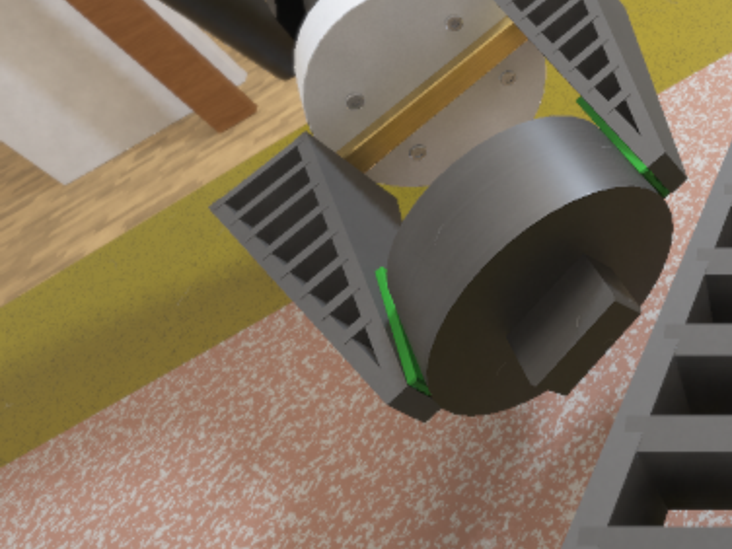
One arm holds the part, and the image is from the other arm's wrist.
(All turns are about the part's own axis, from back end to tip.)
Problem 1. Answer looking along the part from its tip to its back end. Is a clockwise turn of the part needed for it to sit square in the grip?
Yes
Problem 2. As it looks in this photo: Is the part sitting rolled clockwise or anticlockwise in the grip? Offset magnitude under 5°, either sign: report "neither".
Anticlockwise
